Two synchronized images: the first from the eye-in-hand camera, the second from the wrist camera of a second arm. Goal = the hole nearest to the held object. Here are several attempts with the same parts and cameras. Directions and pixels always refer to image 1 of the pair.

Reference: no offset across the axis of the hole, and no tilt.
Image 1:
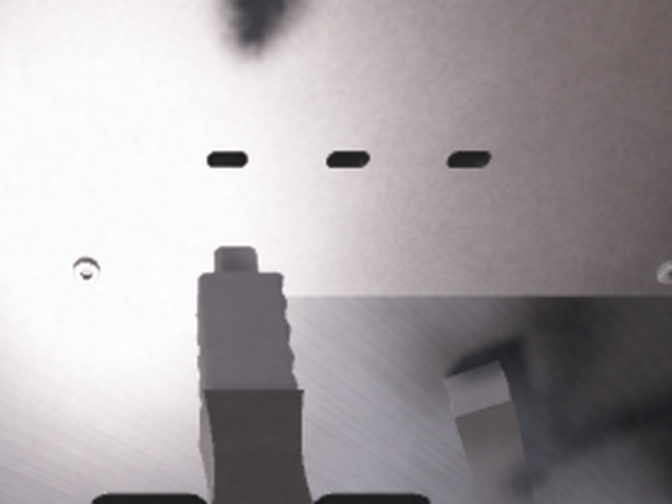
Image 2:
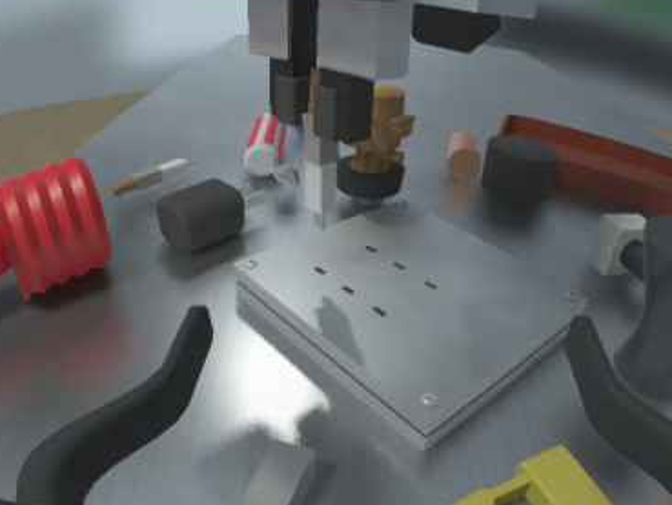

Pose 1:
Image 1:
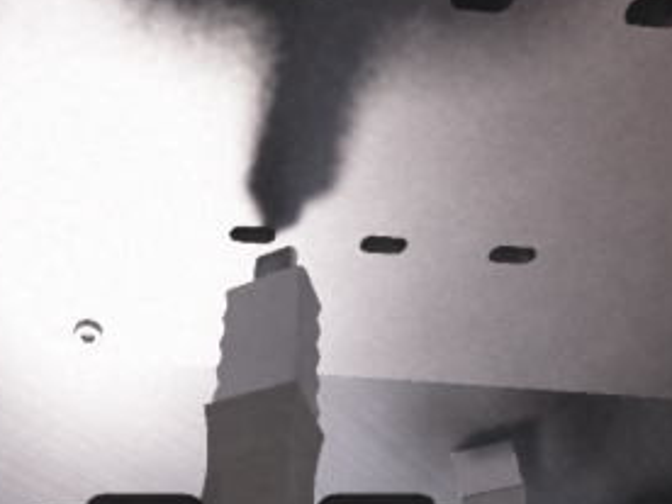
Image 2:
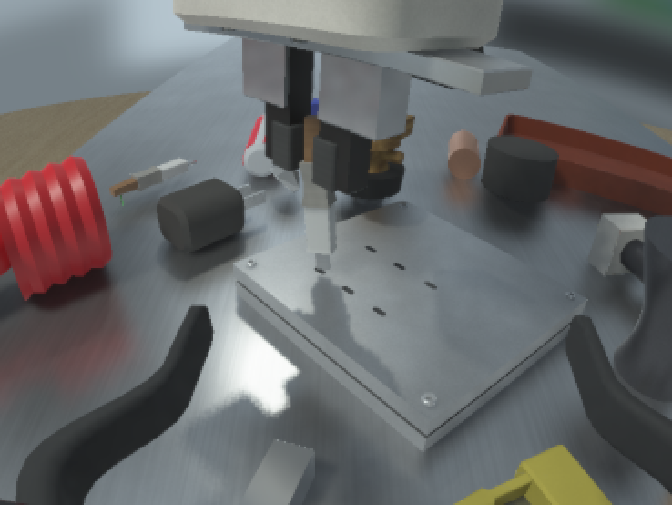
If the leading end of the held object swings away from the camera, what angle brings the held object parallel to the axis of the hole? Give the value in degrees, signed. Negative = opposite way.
-1.4

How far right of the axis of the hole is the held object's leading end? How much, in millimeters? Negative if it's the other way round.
2.7

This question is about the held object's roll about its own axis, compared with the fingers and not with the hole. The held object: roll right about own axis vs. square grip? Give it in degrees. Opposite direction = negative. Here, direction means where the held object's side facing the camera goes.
-28.7
